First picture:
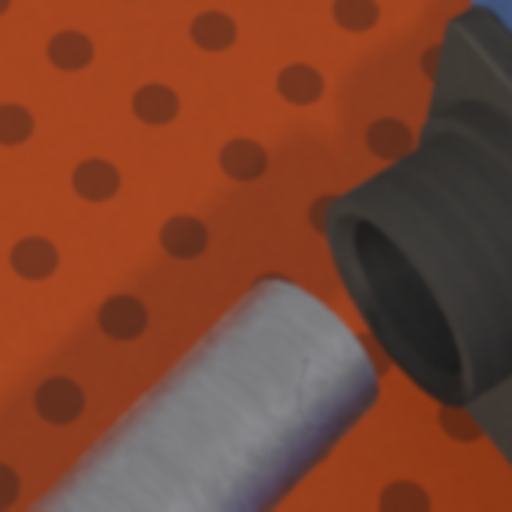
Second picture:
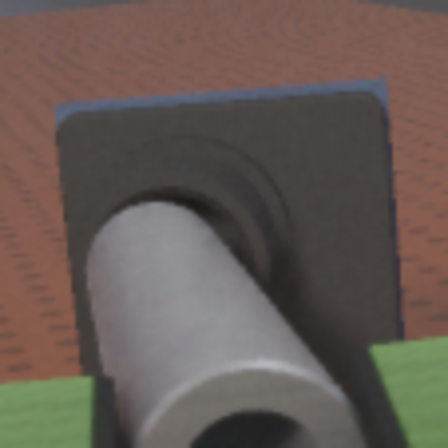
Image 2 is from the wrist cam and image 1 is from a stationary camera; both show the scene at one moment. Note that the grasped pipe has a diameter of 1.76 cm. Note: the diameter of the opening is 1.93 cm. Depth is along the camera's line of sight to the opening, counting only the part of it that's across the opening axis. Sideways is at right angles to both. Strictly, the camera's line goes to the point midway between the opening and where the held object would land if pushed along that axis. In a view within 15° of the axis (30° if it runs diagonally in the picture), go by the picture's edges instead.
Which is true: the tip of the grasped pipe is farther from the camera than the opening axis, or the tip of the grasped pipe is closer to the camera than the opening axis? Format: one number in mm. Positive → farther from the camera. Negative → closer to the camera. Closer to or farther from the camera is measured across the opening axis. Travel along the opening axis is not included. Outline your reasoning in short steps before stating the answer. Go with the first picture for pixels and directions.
The first picture: tip at (314, 344), opening at (397, 303)
The second picture: tip at (156, 271), opening at (171, 268)
Let g be the gap along the axis, d the offset away from the first picture's camera, and s the offset downward in the first picture
s ≈ -1.0 mm
In the first picture it looks 10.0 mm out along the axis: 0.94 g + 0.34 d = 10.0
In the second picture it looks 1.3 mm out along the axis: 0.29 g + 0.93 d - 0.22 s = 1.3
Solving: g = 11.5 mm, d = -2.4 mm
Final answer: -2.4
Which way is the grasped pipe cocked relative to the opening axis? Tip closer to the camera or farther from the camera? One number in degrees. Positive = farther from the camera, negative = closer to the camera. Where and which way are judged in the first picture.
8
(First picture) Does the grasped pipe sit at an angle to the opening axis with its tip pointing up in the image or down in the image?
Up
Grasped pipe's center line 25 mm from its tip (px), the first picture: (160, 500)
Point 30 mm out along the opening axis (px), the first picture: (174, 447)
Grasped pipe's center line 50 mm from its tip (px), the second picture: (198, 363)
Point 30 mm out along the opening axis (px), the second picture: (137, 335)
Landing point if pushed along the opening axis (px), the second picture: (168, 249)
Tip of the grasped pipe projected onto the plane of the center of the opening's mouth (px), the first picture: (398, 290)
